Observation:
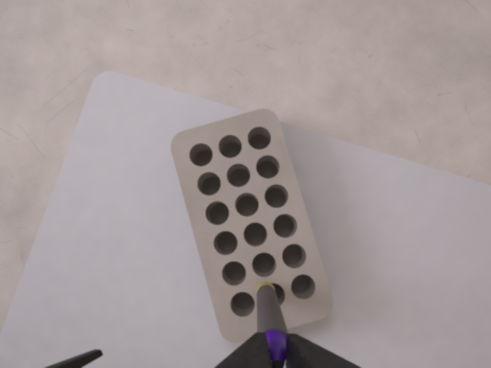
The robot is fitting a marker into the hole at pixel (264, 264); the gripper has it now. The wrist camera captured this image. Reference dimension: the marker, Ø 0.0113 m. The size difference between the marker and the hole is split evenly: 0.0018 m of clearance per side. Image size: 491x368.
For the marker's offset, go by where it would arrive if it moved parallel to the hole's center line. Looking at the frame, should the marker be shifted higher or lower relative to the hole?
Higher
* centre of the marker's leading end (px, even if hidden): (265, 290)
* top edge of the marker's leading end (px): (265, 283)
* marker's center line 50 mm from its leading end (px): (268, 306)
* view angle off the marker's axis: 8.8 degrees
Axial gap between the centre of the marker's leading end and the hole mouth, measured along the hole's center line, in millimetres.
Unclear when looking along the axis: roughly 0 to 21 mm. A look from the side would help.
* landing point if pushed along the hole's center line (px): (265, 290)
